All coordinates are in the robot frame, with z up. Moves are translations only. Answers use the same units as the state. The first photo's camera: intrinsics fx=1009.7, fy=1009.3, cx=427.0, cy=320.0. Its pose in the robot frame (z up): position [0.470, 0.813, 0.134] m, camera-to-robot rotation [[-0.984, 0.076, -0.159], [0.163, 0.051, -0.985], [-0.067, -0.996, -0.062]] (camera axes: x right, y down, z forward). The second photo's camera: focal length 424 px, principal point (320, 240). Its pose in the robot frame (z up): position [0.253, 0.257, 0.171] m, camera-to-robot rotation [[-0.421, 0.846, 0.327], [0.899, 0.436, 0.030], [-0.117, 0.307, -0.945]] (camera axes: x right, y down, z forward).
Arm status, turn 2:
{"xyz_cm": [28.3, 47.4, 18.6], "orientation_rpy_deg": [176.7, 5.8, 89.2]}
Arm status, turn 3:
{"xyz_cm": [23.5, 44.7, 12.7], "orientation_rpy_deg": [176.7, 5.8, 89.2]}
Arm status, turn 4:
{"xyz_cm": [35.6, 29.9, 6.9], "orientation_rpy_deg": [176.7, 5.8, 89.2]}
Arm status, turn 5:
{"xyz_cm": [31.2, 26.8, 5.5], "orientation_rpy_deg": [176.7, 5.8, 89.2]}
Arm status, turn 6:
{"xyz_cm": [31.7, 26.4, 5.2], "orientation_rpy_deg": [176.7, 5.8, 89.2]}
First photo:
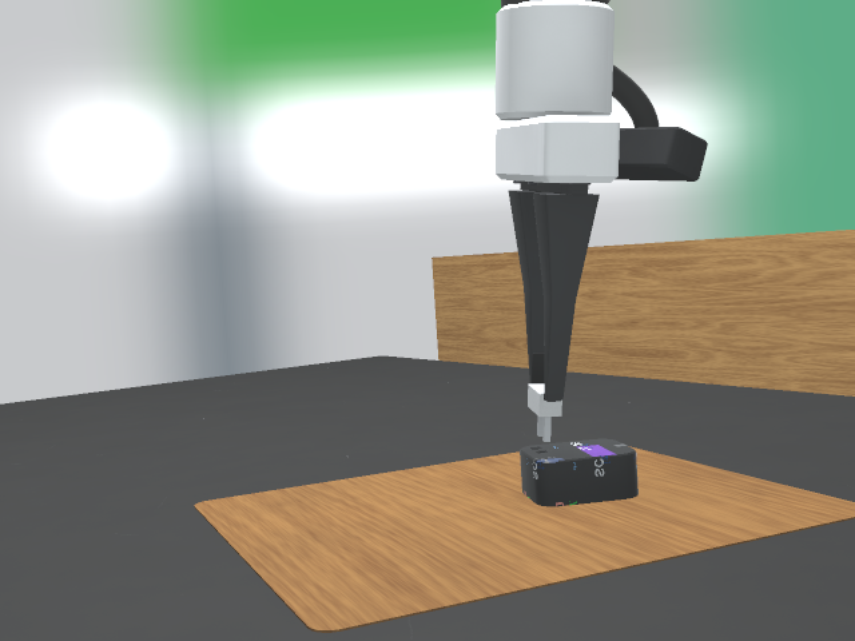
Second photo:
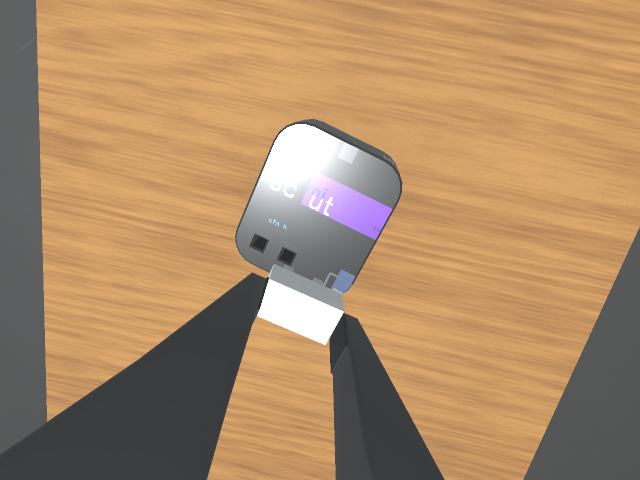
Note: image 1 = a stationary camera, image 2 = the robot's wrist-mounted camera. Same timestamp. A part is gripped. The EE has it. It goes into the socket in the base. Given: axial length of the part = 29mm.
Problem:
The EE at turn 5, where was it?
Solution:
[31.2, 26.8, 5.5]

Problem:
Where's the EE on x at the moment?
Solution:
31.7 cm
